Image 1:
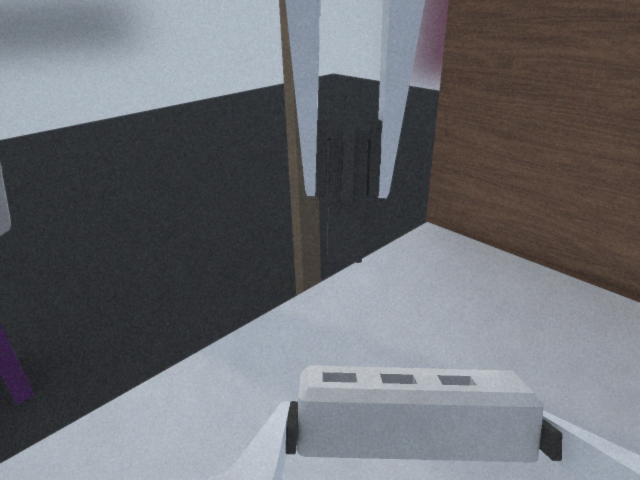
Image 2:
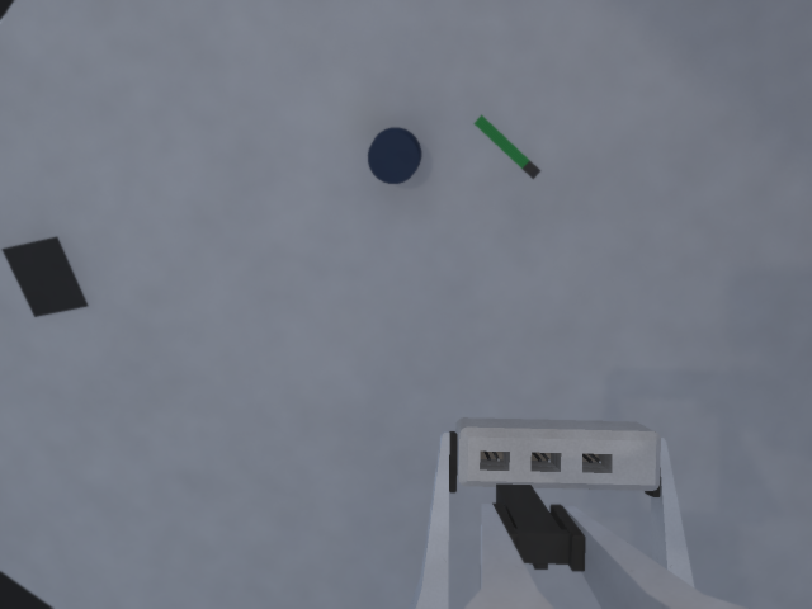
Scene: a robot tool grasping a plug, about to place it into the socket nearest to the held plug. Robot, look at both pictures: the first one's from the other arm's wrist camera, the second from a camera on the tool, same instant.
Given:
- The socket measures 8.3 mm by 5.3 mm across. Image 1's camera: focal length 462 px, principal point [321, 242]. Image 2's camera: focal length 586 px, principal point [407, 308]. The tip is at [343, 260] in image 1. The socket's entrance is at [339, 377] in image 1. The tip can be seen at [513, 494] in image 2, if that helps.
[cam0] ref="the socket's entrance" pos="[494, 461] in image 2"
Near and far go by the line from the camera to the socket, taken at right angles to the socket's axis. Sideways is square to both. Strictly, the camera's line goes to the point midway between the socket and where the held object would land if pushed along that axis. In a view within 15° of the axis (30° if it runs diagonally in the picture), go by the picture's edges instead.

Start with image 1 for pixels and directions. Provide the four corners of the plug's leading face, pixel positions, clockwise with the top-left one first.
[326, 258], [360, 259], [361, 263], [326, 262]
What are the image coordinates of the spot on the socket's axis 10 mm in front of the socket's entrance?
[341, 338]
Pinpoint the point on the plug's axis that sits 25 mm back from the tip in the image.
[347, 151]
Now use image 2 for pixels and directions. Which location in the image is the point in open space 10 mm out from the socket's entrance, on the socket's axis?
[500, 471]
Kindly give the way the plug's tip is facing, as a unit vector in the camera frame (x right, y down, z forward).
[0.00, -0.01, 1.00]
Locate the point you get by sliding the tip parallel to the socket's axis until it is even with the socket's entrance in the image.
[494, 461]
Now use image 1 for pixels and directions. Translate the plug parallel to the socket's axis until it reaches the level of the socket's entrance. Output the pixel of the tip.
[339, 377]
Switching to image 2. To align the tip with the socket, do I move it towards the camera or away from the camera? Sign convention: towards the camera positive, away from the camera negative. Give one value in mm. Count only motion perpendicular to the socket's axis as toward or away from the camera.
0
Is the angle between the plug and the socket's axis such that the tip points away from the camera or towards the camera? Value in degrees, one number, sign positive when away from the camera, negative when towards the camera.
0
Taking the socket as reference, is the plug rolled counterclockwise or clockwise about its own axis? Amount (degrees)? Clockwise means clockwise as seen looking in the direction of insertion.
0°
